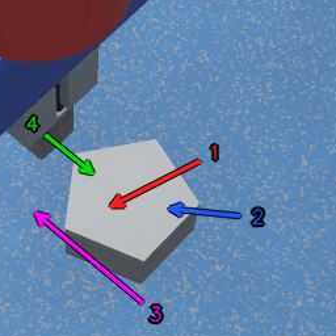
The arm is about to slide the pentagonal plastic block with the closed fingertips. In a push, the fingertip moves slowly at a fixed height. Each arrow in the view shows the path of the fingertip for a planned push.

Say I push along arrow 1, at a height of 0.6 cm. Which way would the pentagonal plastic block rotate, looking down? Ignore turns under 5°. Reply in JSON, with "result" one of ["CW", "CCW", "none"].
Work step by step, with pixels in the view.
The push goes from (198, 161) to (112, 205).
In the view, it goes mostly left.
The center of mass is at (126, 209). Projected to the push's height, it's at (126, 216).
The push's line passes above the center of mass.
Pushing left, above the center of mass, turns it counterclockwise.
Answer: {"result": "CCW"}
